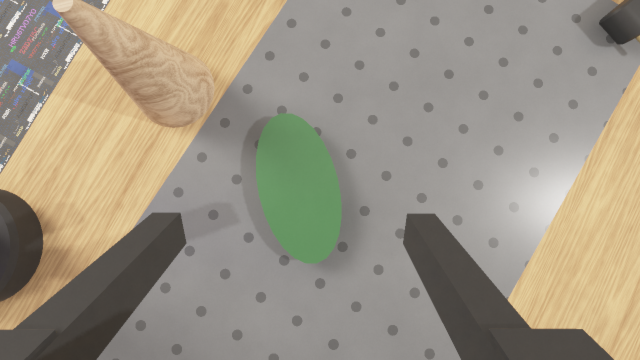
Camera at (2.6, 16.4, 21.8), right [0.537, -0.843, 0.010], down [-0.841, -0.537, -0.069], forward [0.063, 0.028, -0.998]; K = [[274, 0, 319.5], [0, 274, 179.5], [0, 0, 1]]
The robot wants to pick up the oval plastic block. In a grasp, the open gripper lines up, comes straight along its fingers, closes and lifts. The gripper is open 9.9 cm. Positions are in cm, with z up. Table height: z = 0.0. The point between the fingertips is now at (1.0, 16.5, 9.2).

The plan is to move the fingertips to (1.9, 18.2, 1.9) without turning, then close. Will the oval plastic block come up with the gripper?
No.

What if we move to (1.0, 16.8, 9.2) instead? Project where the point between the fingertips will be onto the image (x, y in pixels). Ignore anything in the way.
(288, 223)

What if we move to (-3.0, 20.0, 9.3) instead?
(179, 261)

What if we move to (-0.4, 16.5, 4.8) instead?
(288, 238)

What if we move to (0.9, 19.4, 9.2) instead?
(240, 195)

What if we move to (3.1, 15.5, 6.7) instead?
(334, 199)

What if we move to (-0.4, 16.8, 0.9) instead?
(290, 229)

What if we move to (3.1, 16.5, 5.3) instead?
(318, 191)
